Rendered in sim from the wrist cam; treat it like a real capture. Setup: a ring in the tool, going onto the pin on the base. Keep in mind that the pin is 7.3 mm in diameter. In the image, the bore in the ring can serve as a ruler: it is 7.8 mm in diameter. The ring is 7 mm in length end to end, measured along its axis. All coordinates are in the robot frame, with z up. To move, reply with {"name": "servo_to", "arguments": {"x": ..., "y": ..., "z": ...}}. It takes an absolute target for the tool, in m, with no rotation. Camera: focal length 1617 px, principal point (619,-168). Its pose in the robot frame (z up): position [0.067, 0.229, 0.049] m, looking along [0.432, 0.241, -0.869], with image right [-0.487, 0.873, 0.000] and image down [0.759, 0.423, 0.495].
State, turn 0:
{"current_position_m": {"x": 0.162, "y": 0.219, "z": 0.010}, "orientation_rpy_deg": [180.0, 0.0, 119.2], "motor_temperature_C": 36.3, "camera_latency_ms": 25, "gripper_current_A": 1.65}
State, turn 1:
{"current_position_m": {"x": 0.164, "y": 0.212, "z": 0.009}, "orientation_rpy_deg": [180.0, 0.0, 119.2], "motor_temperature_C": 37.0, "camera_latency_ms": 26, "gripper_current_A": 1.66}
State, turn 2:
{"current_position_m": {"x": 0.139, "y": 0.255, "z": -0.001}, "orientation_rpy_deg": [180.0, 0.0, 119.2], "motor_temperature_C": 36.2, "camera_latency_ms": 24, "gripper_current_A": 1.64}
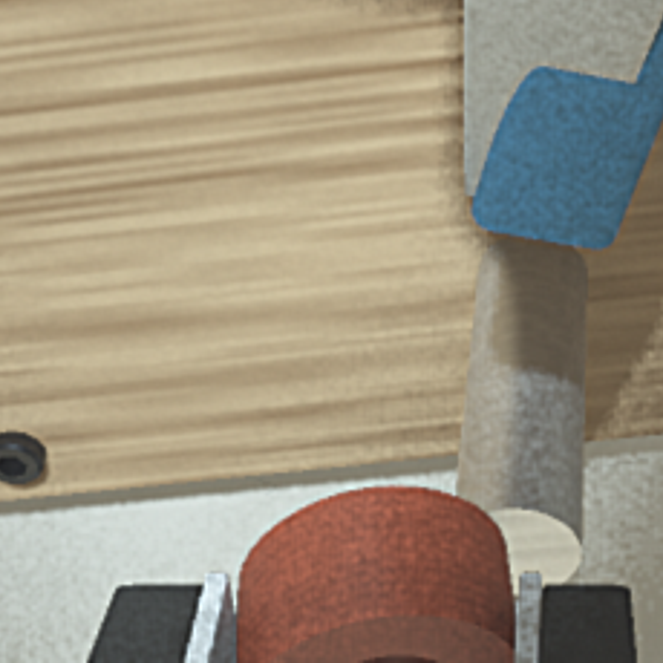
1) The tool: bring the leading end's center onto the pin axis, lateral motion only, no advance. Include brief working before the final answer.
Now at {"x": 0.139, "y": 0.255, "z": -0.001}
Move by {"x": 0.000, "y": 0.008, "z": 0.000}
x: 0.139 + 0.000 = 0.139
y: 0.255 + 0.008 = 0.263
z: -0.001 + 0.000 = -0.001
So: {"name": "servo_to", "arguments": {"x": 0.139, "y": 0.263, "z": -0.001}}
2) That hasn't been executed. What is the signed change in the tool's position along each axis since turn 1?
{"x": -0.025, "y": 0.043, "z": -0.010}
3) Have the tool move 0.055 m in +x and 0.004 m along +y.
{"name": "servo_to", "arguments": {"x": 0.194, "y": 0.259, "z": -0.001}}
